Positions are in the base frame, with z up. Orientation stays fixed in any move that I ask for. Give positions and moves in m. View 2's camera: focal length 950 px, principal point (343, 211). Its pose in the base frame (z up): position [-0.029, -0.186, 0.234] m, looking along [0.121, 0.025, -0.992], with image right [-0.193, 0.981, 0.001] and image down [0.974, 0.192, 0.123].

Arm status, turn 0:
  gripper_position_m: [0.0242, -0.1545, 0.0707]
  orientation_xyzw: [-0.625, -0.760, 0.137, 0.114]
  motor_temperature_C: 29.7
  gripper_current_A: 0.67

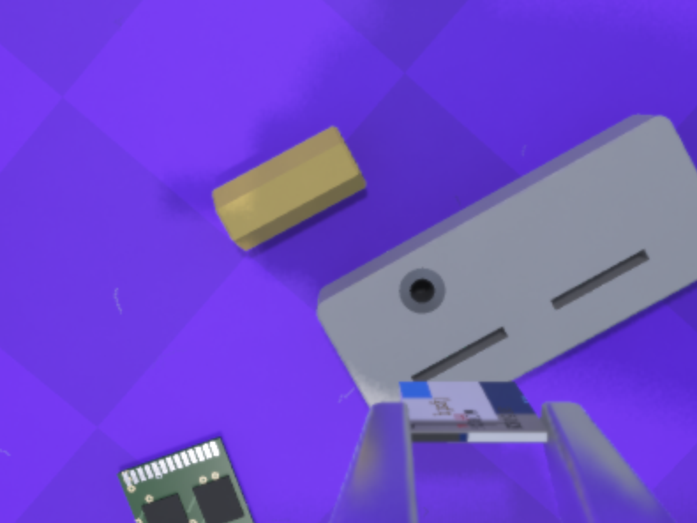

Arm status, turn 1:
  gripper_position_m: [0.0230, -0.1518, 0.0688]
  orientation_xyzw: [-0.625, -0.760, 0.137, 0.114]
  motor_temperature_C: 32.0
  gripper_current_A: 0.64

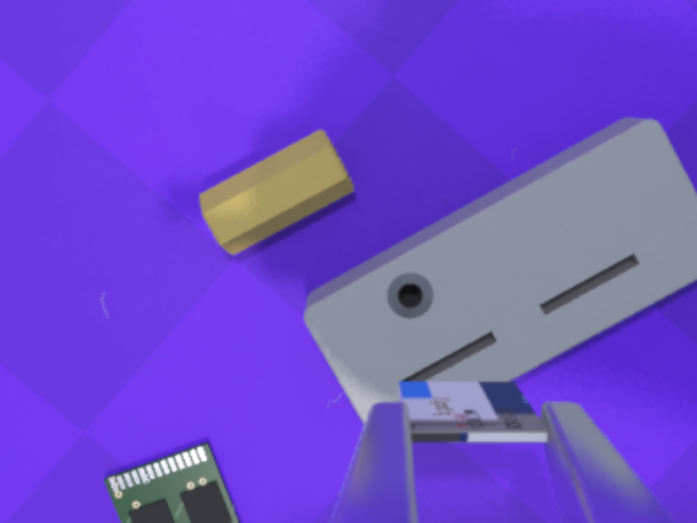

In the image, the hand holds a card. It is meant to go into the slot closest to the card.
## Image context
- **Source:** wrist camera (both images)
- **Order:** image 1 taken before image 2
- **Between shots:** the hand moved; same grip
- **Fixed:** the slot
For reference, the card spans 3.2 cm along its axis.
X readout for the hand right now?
0.0230

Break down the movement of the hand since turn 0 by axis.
[-0.0012, 0.0027, -0.0019]
